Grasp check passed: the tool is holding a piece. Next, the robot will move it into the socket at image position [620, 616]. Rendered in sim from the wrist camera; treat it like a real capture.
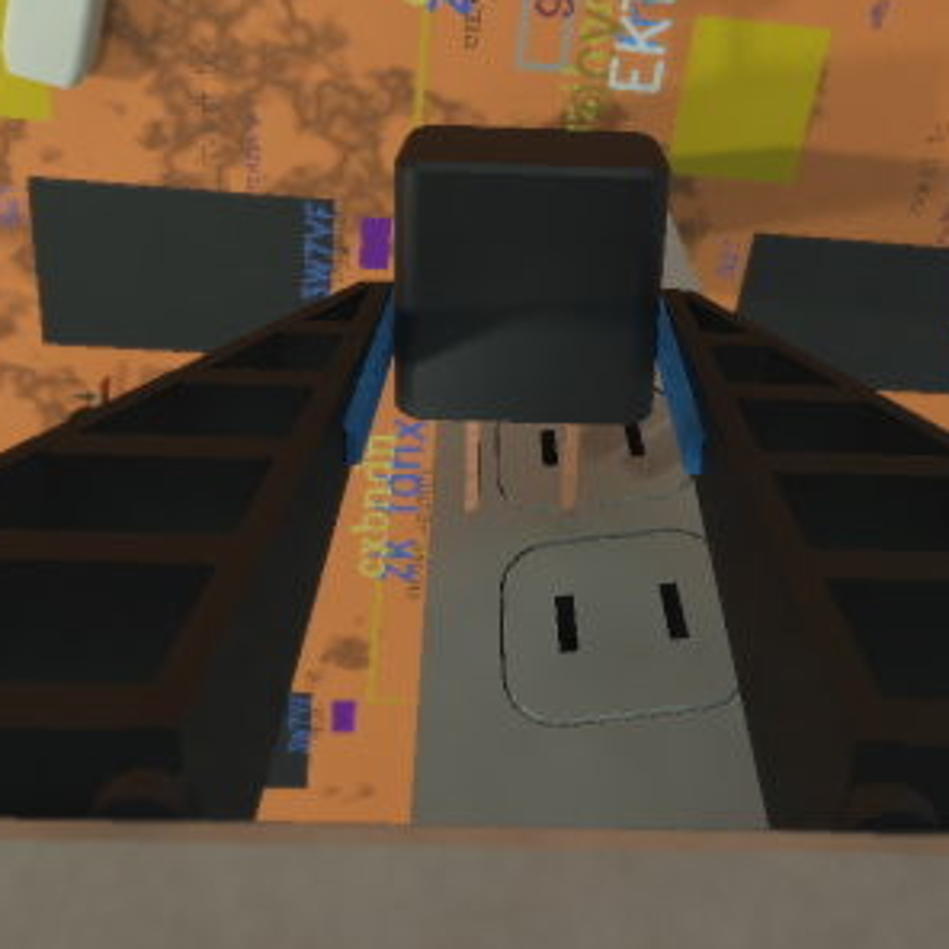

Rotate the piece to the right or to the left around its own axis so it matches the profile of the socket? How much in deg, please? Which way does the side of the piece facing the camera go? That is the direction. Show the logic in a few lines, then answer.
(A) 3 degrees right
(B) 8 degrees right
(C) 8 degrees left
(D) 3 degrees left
Across its leading end, its midline runs from (467, 496) to (573, 499)
Matched to the socket, that would run from (466, 498) to (573, 497)
So it's rolled about 3° to the left
Answer: A
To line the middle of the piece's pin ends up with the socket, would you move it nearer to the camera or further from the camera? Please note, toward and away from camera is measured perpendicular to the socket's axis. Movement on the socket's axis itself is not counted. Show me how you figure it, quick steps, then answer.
Leading end at (520, 498), socket at (620, 616)
Gap along the axis ≈ 2.9 mm
Pushed straight in, it lands at (522, 514)
Its miss has a component of 110.4 px further from the camera
Scale that way ≈ 7.01 px/mm
Offset = 110.4 / 7.01 = 15.7 mm
Answer: Nearer
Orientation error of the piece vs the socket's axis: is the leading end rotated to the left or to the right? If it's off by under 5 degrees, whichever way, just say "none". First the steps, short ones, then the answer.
Leading end at (520, 498)
30 mm back along its center line: (528, 291)
If it were straight, that would be at (500, 311)
The difference has a component of 27.6 px to the right
At about 8.14 px/mm, that's 27.6 / 8.14 = 3.4 mm
Its back end leans asin(3.4 / 30) = 7° that way, so its leading end points to the left
Answer: Left
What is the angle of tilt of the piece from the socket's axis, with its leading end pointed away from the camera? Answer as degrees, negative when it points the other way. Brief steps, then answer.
If it were straight, the piece would be seen about 43° from end-on
It's seen about 51° from end-on
Its back end leans 51 - 43 = 8° further from the camera, so its leading end points nearer to the camera
Answer: -8
